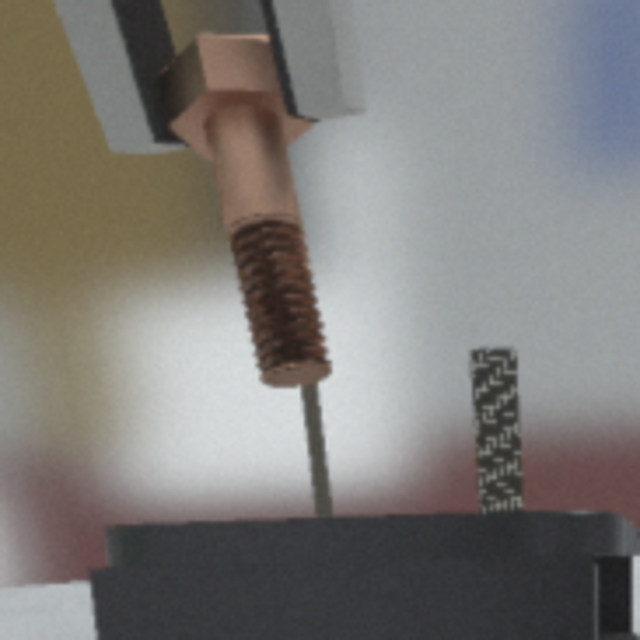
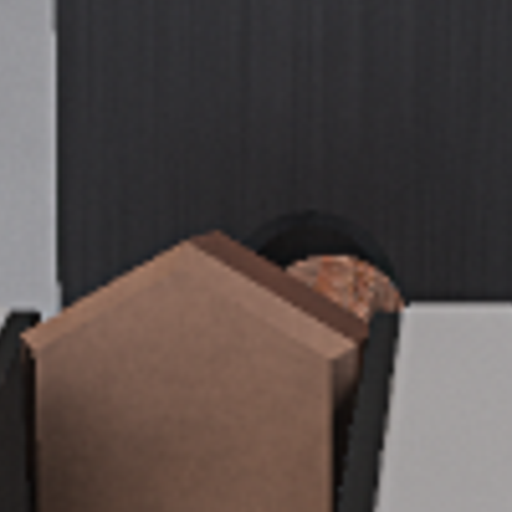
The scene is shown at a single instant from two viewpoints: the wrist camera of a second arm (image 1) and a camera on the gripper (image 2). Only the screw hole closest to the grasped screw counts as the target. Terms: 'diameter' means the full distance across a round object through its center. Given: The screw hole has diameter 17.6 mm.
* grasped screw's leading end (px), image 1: (297, 378)
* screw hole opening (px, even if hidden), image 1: (288, 527)
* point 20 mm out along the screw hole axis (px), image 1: (281, 431)
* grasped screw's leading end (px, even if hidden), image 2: (337, 326)
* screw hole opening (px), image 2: (311, 297)
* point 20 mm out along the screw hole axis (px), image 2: (304, 320)
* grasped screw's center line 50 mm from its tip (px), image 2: (217, 415)
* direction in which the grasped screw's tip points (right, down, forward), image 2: [0.07, -0.17, 0.98]
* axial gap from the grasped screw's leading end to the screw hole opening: 30.6 mm
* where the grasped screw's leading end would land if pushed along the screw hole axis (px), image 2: (343, 291)
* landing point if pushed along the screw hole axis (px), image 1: (307, 526)
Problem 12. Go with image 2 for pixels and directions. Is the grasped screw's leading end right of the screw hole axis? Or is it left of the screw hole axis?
right
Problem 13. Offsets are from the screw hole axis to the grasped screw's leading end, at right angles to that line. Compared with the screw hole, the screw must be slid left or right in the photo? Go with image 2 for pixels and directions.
Left
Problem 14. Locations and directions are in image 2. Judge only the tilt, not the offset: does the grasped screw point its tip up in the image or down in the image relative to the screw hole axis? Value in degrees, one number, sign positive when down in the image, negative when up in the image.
0
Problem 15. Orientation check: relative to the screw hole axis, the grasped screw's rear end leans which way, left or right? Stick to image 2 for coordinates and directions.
left
